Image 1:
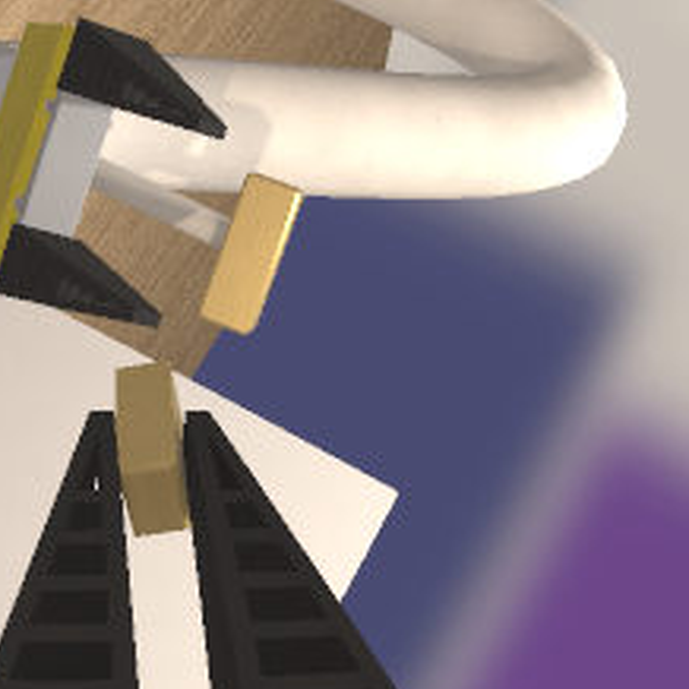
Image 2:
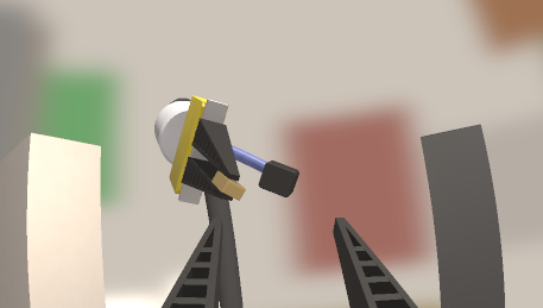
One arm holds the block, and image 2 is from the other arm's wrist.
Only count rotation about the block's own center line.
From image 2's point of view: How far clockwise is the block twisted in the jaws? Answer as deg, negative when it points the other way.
14

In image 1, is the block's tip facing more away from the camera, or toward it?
Away

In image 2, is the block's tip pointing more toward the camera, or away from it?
Toward
